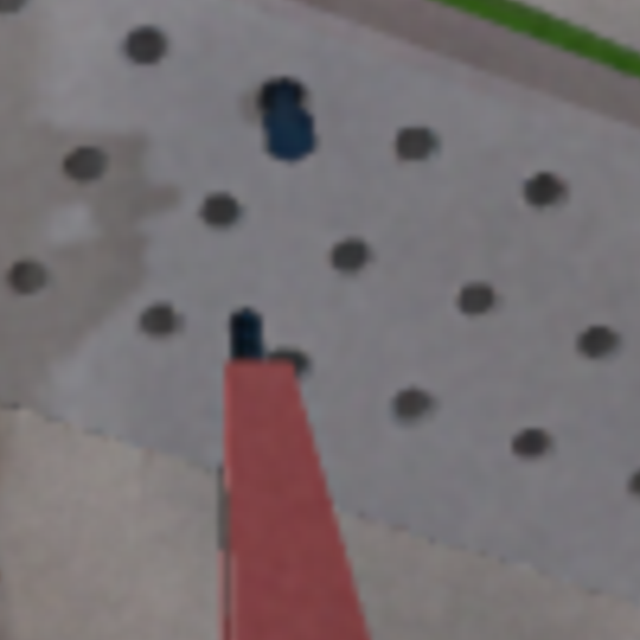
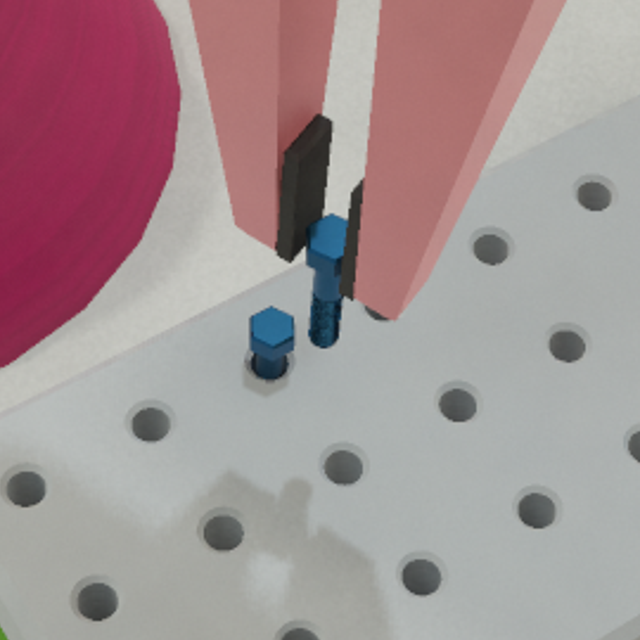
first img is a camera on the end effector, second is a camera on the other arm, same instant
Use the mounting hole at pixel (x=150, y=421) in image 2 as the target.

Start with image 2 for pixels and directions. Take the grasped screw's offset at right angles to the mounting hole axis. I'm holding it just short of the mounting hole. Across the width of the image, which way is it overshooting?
To the right.
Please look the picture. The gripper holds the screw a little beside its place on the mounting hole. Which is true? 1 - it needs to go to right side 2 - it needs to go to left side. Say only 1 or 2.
2
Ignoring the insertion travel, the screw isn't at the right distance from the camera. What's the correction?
Move it farther from the camera.
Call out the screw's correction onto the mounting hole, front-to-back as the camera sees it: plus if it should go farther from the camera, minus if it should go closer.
+1 mm
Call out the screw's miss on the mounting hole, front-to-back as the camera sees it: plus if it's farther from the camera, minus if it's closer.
-1 mm
